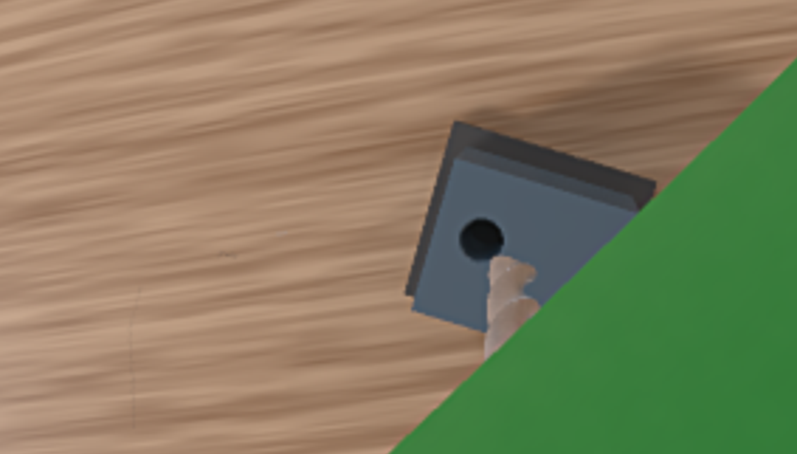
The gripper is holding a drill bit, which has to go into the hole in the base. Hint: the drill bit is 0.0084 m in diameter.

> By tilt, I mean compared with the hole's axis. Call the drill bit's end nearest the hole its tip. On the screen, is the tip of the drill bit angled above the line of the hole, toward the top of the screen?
Yes

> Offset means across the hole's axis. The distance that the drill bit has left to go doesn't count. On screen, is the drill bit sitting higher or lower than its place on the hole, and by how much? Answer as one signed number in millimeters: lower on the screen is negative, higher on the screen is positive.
+1.5 mm

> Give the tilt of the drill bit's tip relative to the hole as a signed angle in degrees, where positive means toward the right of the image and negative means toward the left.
-3°

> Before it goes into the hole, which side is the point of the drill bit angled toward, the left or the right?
It's angled toward the left.

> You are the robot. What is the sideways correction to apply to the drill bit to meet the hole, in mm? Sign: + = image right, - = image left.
-8.4 mm

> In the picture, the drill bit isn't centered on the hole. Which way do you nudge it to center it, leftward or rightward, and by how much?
Leftward, 8.4 mm

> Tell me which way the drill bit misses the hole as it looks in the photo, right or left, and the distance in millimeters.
Right, 8.4 millimeters
